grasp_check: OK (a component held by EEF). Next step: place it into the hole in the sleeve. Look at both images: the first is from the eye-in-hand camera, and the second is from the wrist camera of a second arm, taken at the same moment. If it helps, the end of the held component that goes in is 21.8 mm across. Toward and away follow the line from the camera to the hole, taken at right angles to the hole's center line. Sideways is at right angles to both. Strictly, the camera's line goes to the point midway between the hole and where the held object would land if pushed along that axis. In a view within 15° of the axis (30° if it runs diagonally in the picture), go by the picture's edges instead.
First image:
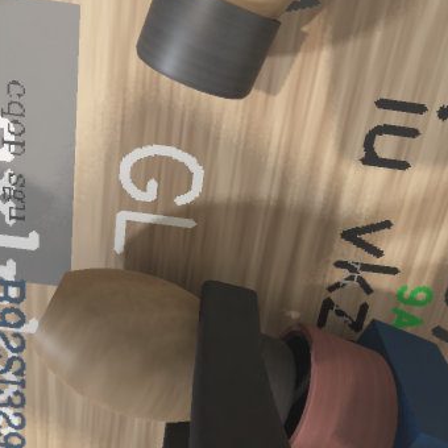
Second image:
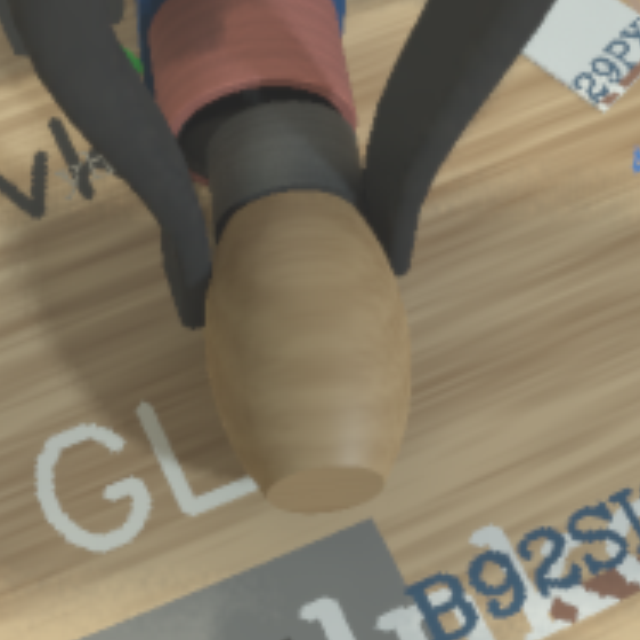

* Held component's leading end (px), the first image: (272, 392)
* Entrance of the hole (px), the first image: (283, 385)
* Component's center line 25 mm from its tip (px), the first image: (172, 354)
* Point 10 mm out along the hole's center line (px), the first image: (244, 371)
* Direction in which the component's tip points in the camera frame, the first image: [0.89, 0.42, 0.16]
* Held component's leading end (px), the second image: (280, 143)
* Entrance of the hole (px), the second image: (260, 137)
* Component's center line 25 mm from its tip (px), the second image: (301, 295)
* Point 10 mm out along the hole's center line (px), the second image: (269, 195)
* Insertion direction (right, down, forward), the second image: [-0.11, -0.88, 0.46]
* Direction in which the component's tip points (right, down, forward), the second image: [-0.09, -0.88, 0.47]
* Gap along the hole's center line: 1 mm
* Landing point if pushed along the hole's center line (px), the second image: (279, 135)
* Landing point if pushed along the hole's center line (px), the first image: (278, 394)
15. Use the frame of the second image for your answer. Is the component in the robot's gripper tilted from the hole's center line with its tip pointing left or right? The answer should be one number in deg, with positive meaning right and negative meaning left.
1.4
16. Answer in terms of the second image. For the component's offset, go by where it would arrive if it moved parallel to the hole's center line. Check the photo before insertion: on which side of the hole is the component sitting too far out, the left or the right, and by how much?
The right, 3 mm
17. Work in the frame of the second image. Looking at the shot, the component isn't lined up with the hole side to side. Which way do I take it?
Left
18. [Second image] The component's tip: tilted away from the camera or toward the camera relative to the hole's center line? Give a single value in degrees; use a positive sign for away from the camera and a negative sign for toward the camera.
0.6
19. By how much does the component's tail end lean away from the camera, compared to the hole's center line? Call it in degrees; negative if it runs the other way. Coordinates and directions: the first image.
-1.3
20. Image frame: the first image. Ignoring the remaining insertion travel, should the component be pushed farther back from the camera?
No.
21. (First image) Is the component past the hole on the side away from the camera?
Yes
